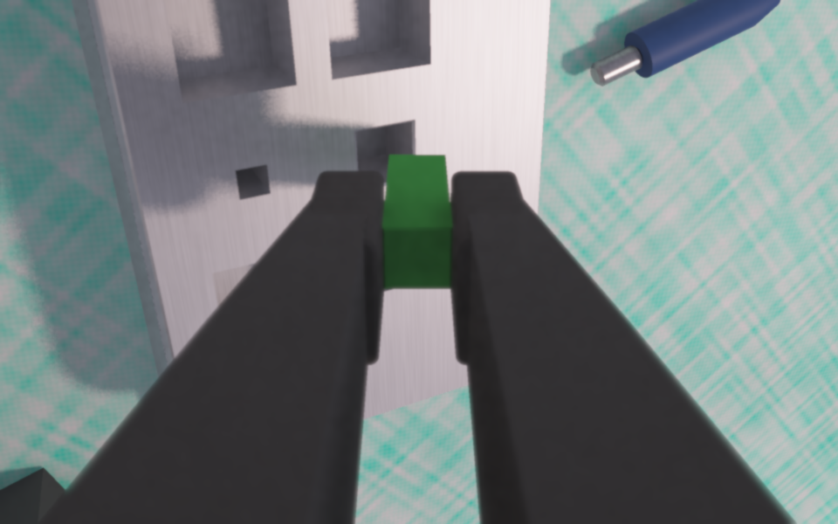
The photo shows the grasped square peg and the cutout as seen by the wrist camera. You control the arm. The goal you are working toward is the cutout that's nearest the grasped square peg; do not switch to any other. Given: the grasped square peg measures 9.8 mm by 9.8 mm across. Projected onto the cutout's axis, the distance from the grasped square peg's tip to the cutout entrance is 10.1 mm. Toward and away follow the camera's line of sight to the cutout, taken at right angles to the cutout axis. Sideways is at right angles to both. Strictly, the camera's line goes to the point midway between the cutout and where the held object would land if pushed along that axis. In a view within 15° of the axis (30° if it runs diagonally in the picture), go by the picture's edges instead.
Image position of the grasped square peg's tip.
[417, 180]
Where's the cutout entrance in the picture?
[386, 155]
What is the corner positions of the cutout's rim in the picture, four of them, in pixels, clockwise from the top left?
[356, 132], [413, 122], [414, 177], [360, 189]
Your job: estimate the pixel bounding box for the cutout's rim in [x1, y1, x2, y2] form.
[356, 122, 414, 189]
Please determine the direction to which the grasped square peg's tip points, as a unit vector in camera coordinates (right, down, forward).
[0.00, -0.44, 0.90]
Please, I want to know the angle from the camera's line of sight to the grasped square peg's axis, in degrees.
21.0°
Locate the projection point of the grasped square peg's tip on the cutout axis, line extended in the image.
[409, 174]
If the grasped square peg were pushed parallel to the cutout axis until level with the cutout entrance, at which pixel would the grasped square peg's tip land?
[394, 161]
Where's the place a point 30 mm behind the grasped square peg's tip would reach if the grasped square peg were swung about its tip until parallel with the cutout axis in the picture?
[505, 253]
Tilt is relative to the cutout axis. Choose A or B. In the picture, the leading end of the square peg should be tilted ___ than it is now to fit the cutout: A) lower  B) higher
A
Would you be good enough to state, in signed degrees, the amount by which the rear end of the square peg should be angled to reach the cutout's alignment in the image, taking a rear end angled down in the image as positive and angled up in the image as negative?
-16.1°
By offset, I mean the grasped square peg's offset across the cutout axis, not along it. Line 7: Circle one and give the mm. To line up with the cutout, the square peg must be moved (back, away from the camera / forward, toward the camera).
Forward, toward the camera, 2 mm
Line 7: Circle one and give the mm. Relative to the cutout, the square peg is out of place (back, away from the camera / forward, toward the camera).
Back, away from the camera, 2 mm
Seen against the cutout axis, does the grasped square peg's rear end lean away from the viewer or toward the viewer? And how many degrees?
Toward, 20.4°
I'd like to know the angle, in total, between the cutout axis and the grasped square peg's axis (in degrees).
25.7°
